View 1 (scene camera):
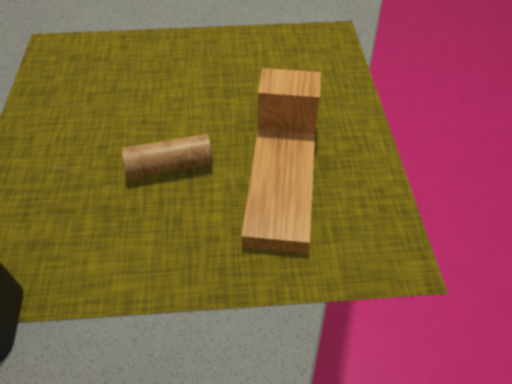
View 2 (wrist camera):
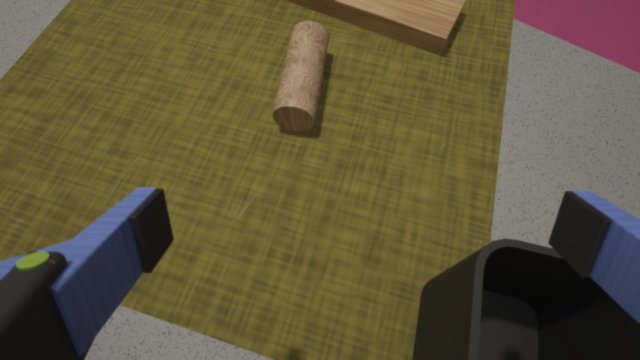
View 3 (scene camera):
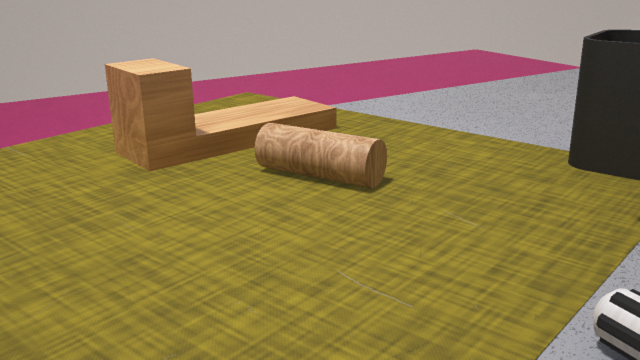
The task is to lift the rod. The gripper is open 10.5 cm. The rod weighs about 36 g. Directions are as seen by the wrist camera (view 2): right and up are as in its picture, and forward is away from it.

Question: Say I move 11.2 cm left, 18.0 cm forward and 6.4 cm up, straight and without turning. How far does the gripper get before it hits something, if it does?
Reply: About 18.3 cm
